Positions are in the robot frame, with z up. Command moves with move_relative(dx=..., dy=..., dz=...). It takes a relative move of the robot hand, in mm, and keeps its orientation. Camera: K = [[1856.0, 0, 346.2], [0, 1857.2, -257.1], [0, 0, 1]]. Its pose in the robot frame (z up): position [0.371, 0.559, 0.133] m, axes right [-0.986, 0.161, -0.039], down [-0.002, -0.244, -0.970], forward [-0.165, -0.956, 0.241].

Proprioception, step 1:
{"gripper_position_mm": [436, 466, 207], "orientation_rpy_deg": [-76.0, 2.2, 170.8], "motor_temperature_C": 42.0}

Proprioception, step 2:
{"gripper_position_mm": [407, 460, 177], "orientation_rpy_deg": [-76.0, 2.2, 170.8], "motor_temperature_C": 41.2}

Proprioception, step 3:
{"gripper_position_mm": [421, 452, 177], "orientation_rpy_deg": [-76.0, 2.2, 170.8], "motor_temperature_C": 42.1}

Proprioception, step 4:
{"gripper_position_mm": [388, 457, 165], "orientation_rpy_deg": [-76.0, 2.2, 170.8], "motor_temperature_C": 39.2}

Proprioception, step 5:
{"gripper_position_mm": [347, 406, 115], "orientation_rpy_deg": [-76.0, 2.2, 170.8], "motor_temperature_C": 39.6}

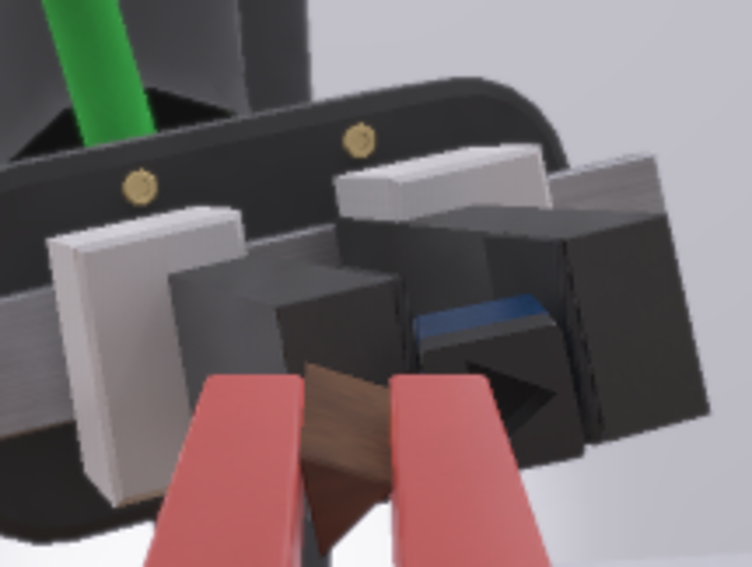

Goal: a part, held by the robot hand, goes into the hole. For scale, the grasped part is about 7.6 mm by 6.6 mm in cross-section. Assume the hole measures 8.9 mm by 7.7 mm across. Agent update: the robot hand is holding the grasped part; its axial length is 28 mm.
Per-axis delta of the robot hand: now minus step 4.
[-41, -51, -50]

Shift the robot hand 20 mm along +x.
move_relative(dx=20, dy=0, dz=0)

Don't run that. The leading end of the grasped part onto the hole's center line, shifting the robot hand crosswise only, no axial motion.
move_relative(dx=-14, dy=2, dz=-3)

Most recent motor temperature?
39.6 C
